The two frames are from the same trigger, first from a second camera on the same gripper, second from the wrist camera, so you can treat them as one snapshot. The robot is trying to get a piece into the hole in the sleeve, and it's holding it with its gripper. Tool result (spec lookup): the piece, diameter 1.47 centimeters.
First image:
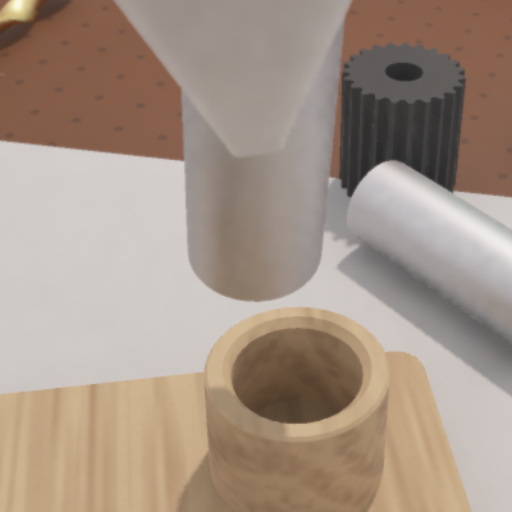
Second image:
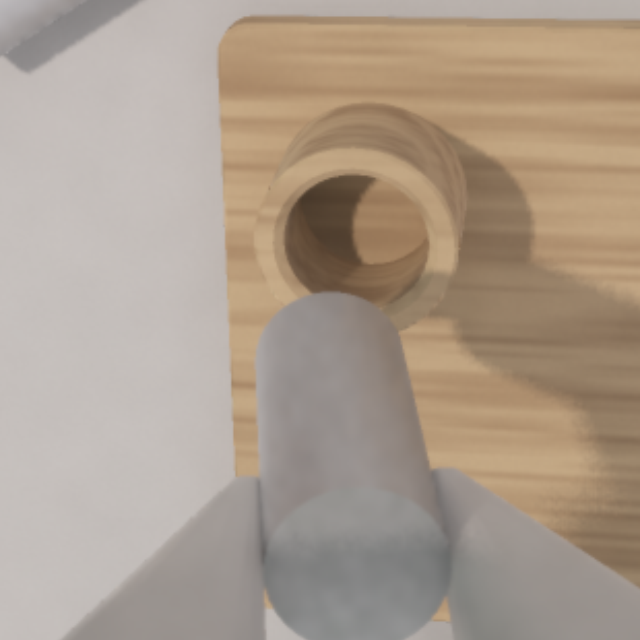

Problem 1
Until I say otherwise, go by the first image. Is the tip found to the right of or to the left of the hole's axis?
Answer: left
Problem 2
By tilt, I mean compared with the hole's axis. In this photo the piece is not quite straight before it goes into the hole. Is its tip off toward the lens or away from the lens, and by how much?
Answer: Away from the lens, 10.6°
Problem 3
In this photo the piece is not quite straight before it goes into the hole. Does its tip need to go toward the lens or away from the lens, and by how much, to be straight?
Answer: Toward the lens, 10.6°
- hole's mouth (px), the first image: [297, 367]
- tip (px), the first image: [255, 248]
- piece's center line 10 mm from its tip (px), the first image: [257, 185]
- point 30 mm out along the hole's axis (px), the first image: [297, 159]
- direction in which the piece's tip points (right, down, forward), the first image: [-0.08, 0.72, 0.69]
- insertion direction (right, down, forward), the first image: [-0.03, 0.84, 0.55]
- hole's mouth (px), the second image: [354, 246]
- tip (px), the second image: [329, 360]
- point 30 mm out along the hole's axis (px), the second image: [316, 371]
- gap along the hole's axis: 18 mm
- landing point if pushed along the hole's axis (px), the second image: [351, 285]
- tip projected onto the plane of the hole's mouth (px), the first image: [258, 369]
